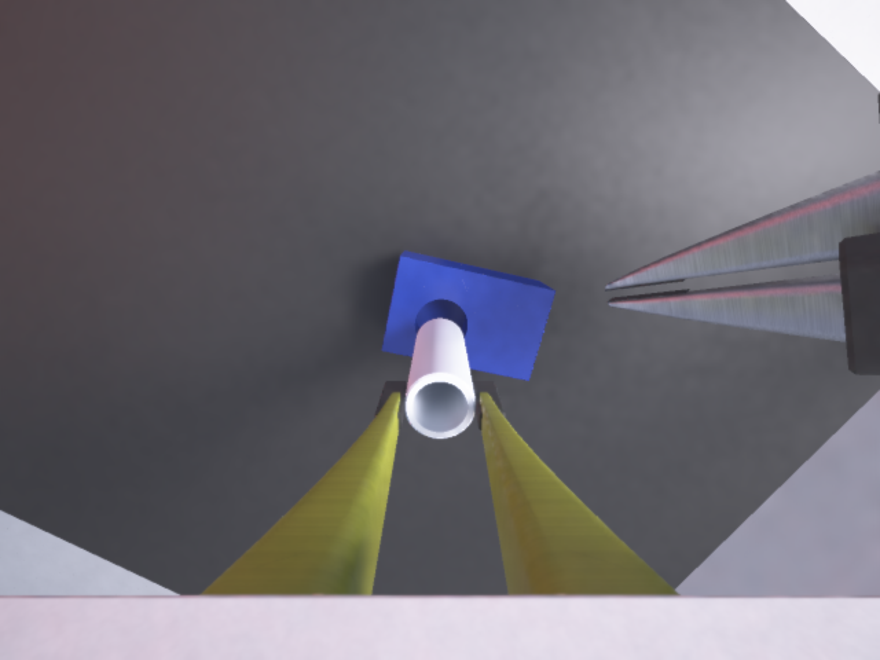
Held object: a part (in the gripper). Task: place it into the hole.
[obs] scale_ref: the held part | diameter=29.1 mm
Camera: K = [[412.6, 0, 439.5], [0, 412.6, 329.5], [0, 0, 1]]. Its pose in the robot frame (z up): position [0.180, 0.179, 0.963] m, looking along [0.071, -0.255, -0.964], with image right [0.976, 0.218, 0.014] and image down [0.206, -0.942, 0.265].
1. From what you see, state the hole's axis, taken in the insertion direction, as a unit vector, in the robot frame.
[0.00, 0.00, -1.00]

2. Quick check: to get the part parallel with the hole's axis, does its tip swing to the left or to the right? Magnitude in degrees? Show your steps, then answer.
Tip at (439, 341)
50 mm back along its center line: (439, 371)
If it were straight, that would be at (441, 370)
The difference has a component of 1.5 px to the left
At about 2.02 px/mm, that's 1.5 / 2.02 = 0.7 mm
Its tail end leans asin(0.7 / 50) = 1° that way, so its tip points to the right
So: Left, 1°

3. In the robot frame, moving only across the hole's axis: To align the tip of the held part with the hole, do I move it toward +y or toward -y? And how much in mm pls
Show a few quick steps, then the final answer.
Move to the right ≈ 1.5 mm, along [0.96, 0.27, 0.00]
Move further from the camera ≈ -5.4 mm, along [0.27, -0.96, 0.00]
y: 1.5 × 0.27 + -5.4 × -0.96 = 5.6 mm
So: +y, 5.6 mm

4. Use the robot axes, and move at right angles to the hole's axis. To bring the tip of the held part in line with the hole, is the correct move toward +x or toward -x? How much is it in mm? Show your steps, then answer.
Move to the right ≈ 1.5 mm, along [0.96, 0.27, 0.00]
Move further from the camera ≈ -5.4 mm, along [0.27, -0.96, 0.00]
x: 1.5 × 0.96 + -5.4 × 0.27 = 0.0 mm
So: 0.0 mm

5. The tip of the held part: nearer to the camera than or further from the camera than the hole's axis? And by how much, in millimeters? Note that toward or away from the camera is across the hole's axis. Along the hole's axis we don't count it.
Further, 5.4 mm

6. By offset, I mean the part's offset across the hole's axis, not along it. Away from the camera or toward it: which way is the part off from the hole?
away

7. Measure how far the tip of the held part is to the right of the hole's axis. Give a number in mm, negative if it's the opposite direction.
-1.5

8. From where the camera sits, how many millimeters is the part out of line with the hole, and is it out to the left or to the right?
1.5 mm, to the left

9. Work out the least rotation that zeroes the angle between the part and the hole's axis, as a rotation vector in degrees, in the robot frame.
[0, 1, 0]

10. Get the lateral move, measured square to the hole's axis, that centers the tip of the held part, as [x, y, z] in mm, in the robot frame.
[-0.1, 5.6, 0.0]

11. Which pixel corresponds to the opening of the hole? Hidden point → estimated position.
(441, 325)

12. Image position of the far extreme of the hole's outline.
(442, 350)

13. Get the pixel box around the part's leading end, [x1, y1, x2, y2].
[416, 318, 463, 363]

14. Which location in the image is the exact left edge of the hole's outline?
(414, 326)

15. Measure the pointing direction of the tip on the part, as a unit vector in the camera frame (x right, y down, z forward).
[0.00, -0.27, 0.96]

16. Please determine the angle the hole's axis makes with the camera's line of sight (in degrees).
15°

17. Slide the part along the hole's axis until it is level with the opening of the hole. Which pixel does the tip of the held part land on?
(439, 333)

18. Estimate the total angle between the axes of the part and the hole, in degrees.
1°
